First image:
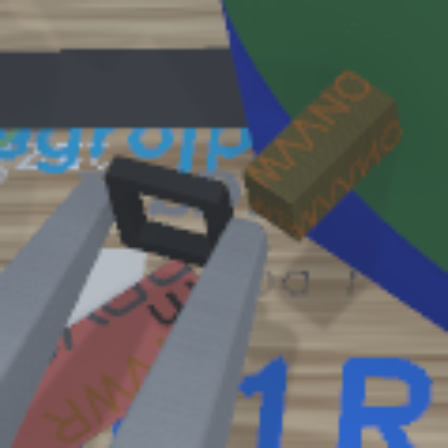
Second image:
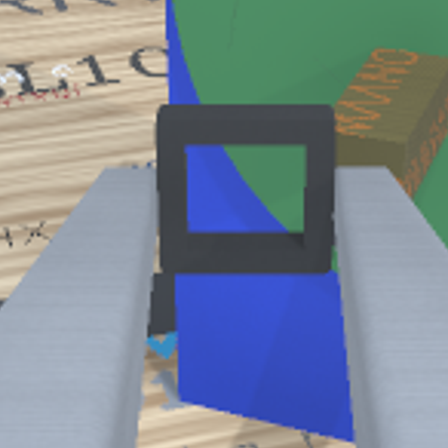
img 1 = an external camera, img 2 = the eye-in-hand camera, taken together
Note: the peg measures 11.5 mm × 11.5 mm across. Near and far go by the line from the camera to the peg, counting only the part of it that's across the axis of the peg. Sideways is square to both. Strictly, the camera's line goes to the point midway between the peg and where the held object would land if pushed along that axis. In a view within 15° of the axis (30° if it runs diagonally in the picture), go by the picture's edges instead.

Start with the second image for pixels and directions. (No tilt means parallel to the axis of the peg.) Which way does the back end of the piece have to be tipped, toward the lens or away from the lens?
Away from the lens
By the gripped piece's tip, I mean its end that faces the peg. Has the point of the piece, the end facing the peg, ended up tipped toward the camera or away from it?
Away from it
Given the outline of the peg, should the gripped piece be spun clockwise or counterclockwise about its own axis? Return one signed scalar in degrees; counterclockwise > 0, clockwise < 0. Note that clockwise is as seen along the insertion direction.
0
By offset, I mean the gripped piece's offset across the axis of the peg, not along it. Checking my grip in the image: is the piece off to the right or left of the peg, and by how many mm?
Left, 11.4 mm
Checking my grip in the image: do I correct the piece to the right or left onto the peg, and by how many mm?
Right, 11.4 mm
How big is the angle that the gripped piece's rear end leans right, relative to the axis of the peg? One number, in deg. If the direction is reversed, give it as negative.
17
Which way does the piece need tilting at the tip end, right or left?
Right
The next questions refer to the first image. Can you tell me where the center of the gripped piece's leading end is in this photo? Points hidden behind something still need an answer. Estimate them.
(179, 204)
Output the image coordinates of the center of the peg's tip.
(270, 206)
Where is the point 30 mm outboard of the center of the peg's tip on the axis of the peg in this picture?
(151, 324)
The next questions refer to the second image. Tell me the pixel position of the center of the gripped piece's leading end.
(245, 181)
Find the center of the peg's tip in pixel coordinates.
(359, 175)
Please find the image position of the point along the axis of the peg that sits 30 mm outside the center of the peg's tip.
(282, 300)
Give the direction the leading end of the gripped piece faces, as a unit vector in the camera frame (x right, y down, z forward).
[0.00, -0.46, 0.89]
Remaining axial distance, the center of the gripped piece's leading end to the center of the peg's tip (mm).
10.4 mm
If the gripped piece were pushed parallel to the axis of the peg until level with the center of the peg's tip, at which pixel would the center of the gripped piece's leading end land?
(273, 144)
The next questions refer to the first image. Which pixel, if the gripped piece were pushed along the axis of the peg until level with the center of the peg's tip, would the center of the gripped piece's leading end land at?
(219, 165)
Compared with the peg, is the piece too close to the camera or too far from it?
Too far
